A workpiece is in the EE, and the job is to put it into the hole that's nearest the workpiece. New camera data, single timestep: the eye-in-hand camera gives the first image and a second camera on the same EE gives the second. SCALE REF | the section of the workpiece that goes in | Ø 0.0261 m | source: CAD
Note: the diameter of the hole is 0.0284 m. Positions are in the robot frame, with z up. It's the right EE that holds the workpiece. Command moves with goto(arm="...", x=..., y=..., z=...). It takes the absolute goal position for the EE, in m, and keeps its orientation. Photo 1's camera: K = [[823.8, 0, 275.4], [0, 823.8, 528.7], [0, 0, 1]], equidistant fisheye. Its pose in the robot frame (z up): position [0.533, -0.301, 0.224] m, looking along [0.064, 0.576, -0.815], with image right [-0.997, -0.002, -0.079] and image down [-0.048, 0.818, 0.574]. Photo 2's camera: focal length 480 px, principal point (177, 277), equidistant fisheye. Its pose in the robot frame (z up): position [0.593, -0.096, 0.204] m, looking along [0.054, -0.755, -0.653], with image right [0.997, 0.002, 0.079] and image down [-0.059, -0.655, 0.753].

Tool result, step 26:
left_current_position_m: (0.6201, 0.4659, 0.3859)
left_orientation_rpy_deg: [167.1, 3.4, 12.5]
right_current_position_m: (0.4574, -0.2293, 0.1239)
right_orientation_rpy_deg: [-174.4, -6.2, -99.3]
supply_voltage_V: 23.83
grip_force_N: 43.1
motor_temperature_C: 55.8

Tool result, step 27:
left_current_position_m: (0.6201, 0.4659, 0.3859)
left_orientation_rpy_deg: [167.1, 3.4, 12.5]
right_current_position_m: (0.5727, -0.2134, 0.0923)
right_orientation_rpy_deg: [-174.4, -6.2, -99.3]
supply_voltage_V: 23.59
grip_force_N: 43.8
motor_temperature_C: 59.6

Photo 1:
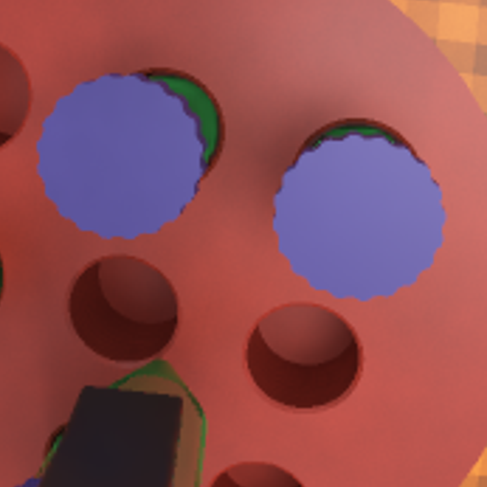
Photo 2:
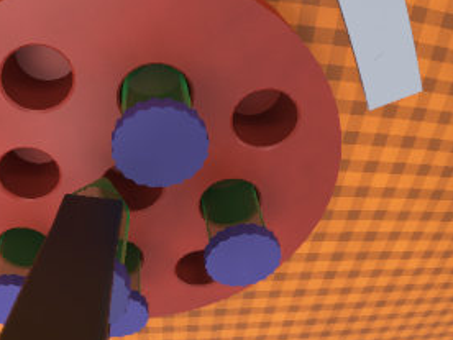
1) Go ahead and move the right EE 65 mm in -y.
goto(arm="right", x=0.5727, y=-0.2784, z=0.0923)
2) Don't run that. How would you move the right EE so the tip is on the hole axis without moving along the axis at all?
goto(arm="right", x=0.5840, y=-0.2247, z=0.0923)
